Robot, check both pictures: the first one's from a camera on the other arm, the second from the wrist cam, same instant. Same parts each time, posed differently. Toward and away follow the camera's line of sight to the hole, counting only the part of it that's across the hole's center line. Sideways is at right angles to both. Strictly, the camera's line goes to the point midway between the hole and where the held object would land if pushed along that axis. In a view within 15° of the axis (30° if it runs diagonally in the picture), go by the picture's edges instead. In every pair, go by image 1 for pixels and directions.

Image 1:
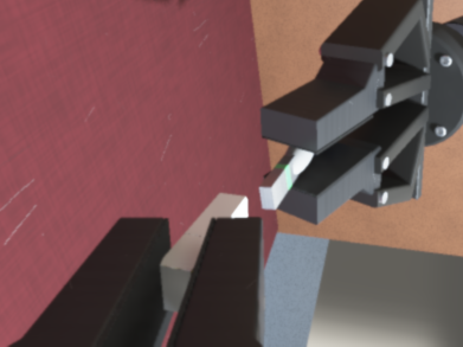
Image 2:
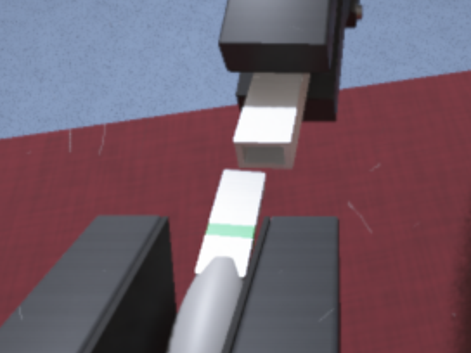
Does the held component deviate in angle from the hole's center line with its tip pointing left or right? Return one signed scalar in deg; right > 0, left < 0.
-2

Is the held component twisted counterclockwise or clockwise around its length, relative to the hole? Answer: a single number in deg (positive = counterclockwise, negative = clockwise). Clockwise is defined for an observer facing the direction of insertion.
-6

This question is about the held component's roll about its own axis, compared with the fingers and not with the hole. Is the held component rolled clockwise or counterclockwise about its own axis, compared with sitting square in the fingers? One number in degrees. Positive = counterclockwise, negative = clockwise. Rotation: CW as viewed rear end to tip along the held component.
-6

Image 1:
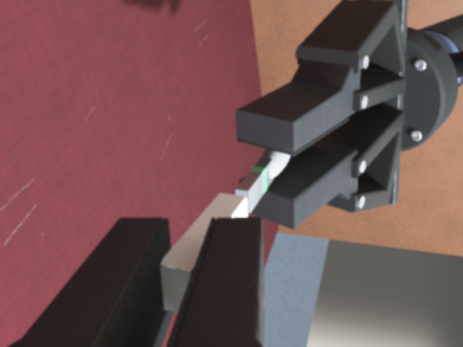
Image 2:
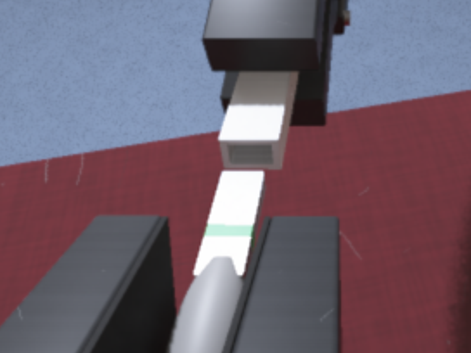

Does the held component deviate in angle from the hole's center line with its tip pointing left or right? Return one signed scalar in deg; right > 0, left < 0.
0

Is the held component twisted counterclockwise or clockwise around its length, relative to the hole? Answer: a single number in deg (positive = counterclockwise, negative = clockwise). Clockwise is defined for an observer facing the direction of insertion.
0

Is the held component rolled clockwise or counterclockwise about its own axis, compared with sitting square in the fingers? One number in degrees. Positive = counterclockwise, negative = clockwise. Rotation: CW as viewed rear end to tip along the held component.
0

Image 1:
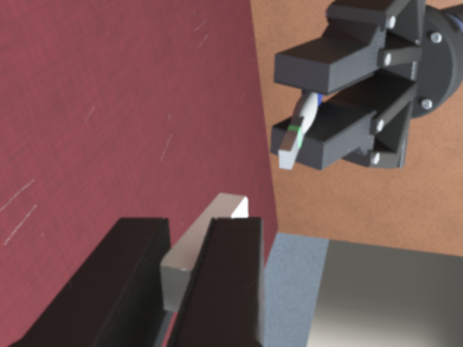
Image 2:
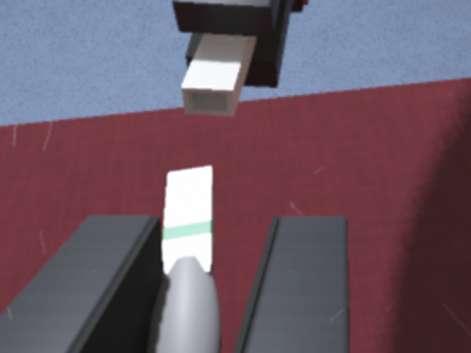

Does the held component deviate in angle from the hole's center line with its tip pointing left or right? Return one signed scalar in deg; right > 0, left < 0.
8

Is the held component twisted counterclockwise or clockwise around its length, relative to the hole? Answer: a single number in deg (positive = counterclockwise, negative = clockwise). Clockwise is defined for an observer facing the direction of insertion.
4

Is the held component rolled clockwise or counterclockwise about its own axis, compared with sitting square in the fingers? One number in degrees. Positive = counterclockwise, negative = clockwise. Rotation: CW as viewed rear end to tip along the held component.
0

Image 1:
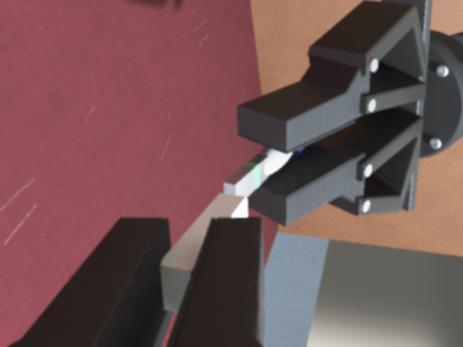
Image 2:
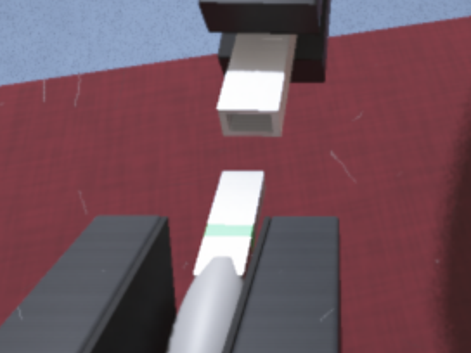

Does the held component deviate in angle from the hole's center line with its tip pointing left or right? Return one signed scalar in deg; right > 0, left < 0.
-6

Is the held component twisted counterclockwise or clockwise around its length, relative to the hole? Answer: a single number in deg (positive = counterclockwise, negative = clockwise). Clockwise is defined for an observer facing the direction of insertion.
1

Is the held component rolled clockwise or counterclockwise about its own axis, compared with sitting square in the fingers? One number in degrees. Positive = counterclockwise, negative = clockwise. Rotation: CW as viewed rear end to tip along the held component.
0

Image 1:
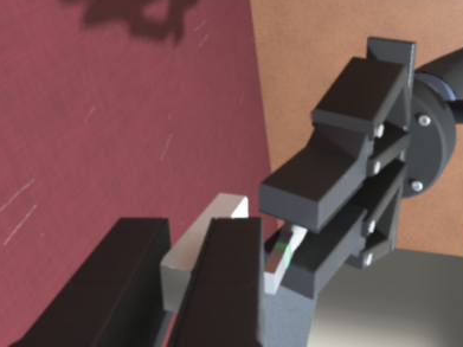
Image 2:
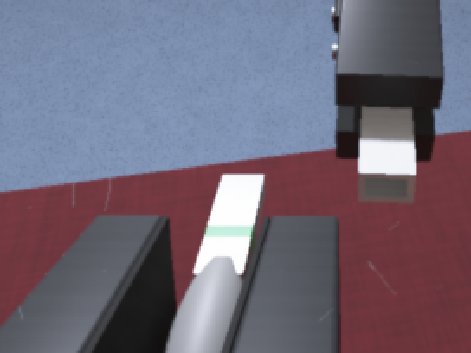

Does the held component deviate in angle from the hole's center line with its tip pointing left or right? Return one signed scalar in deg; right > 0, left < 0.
0

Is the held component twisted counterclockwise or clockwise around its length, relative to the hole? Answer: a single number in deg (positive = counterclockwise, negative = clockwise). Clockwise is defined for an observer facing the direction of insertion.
3

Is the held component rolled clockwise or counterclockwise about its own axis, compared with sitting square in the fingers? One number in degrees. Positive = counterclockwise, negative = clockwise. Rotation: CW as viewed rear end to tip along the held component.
0

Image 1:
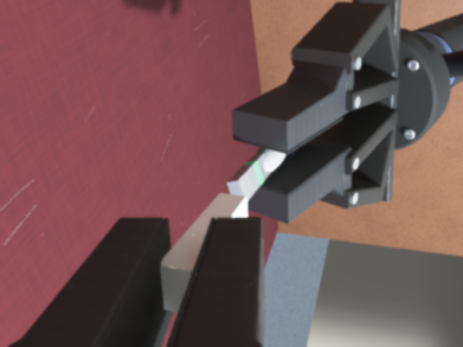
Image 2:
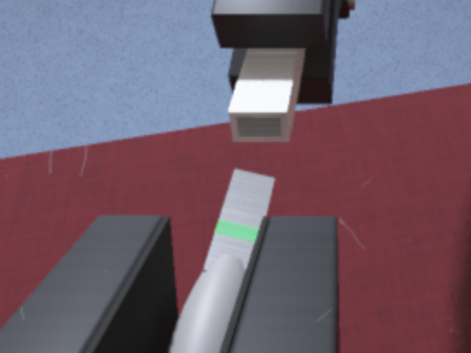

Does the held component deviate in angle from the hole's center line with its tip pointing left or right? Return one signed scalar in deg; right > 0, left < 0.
-2

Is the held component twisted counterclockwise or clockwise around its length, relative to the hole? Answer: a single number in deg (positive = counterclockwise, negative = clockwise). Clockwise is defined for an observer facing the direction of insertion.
-17

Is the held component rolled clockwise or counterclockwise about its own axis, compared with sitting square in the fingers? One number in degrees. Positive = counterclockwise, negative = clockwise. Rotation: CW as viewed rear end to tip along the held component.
-17
